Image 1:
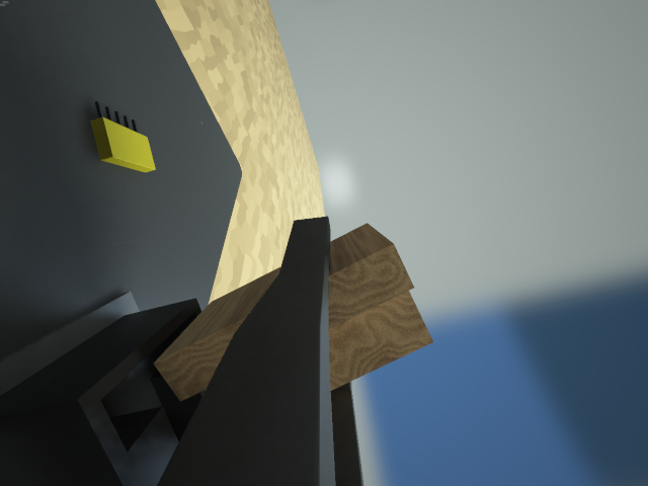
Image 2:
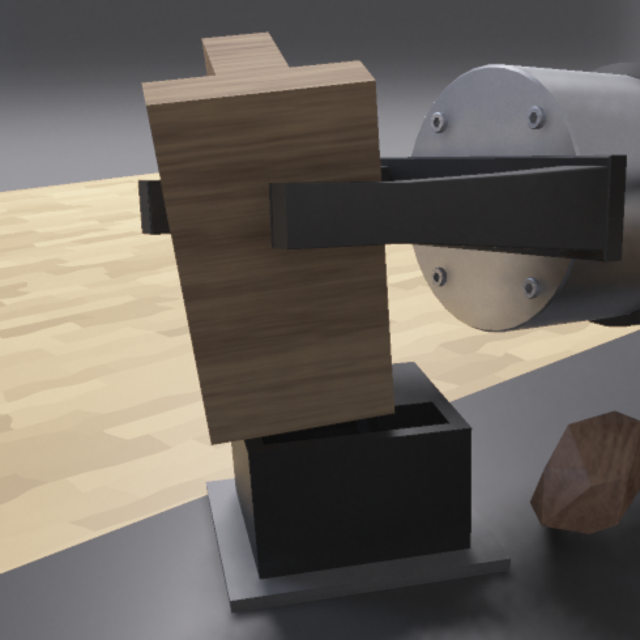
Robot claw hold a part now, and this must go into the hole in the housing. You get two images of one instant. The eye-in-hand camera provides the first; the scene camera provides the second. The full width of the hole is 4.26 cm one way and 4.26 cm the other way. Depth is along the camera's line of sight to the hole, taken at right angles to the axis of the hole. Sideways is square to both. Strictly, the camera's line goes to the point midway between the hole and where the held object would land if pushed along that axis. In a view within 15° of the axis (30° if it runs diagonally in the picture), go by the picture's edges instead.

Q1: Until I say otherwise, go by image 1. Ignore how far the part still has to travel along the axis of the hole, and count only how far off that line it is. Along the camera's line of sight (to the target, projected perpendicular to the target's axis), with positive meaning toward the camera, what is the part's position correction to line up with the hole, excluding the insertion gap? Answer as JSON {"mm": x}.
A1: {"mm": 10}
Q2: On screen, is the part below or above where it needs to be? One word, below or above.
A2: above
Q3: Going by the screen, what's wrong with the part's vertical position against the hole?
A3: It's high
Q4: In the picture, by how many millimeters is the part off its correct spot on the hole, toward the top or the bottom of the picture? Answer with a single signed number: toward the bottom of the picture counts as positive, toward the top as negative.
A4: -7 mm
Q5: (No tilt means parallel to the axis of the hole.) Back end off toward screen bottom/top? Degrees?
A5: Toward screen top, 12°
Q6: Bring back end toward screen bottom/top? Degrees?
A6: Toward screen bottom, 12°
